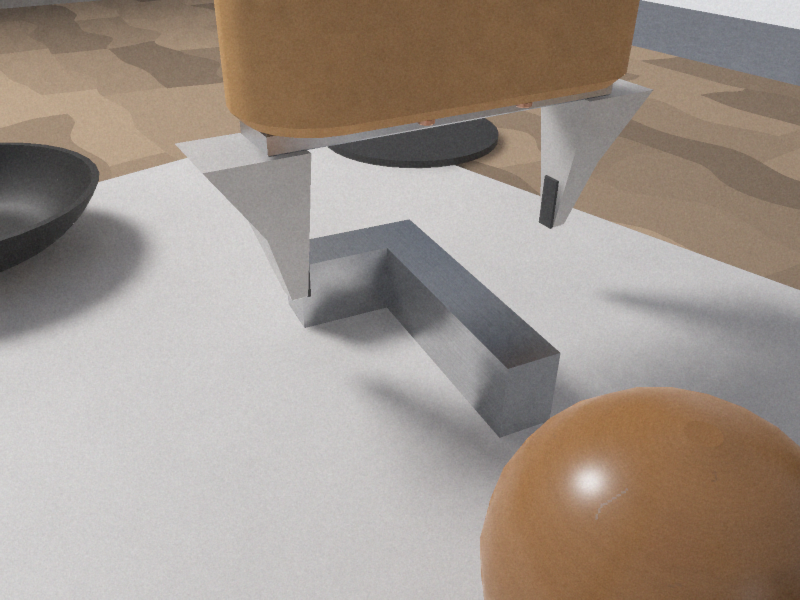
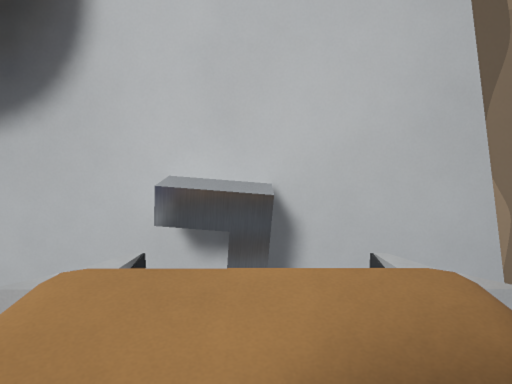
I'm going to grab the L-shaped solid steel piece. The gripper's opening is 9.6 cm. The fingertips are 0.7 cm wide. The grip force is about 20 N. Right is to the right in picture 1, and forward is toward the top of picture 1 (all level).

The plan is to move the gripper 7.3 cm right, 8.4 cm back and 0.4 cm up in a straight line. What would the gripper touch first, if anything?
The ball
